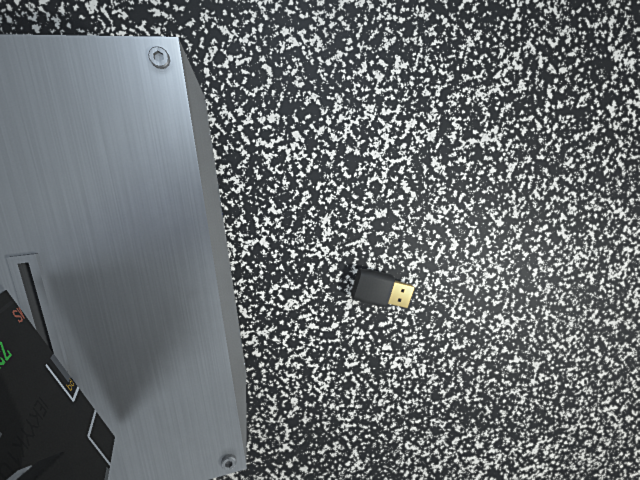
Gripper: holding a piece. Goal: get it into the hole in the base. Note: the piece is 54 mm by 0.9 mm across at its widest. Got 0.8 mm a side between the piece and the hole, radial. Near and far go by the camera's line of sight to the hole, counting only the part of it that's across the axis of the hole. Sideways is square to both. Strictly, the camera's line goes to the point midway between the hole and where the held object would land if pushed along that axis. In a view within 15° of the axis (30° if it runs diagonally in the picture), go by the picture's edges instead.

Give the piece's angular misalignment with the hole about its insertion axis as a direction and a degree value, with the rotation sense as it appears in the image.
anticlockwise 14.9 deg
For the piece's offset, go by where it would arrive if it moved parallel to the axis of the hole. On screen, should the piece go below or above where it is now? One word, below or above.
above
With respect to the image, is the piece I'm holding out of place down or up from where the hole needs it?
down
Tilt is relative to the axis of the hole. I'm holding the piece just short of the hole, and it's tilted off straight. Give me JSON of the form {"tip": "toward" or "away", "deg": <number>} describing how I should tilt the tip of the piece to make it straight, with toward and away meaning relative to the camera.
{"tip": "toward", "deg": 10.6}
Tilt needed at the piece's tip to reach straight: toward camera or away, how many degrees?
Toward, 10.6°
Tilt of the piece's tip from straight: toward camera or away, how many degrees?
Away, 10.6°
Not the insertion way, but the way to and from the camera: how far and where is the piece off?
1 mm too close to the camera
